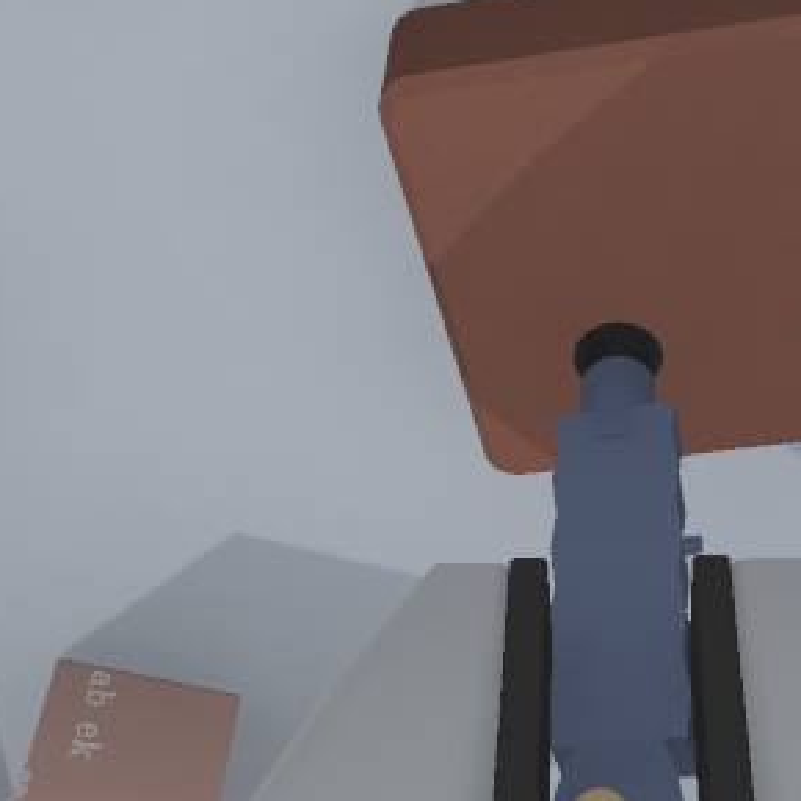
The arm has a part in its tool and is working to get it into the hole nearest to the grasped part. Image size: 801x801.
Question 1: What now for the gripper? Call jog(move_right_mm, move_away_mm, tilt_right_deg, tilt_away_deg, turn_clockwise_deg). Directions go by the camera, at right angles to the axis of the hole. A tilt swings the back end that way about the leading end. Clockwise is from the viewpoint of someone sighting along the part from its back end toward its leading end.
jog(0.0, 0.1, 0, 0, 0)
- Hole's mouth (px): (617, 358)
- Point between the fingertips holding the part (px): (620, 605)
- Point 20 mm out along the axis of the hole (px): (622, 545)
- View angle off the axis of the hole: 40°
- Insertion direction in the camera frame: [-0.01, -0.79, 0.61]
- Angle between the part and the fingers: 7°
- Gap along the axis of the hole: 3.1 mm
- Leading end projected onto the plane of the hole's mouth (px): (617, 357)
